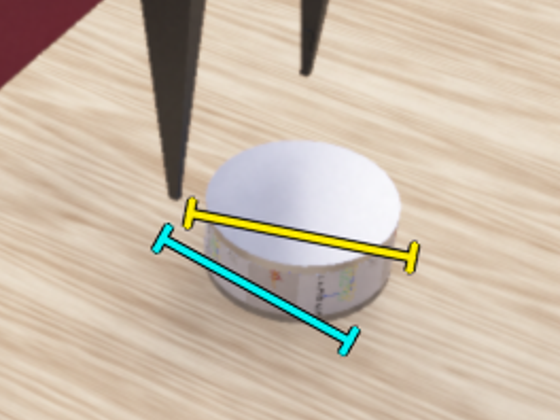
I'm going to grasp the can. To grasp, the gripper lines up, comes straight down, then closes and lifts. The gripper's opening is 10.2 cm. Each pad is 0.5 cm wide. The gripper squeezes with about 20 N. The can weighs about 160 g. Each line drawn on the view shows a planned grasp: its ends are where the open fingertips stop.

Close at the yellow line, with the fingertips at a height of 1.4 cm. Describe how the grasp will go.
It's held firmly, and lifts cleanly.
